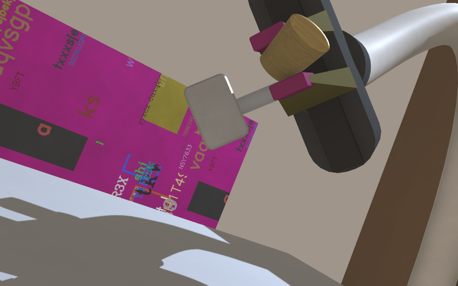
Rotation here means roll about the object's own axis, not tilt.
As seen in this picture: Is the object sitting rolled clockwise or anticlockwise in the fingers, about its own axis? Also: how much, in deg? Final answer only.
anticlockwise, 26.1°

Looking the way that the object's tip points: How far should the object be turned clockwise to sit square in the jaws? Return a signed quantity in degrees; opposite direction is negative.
-26.1
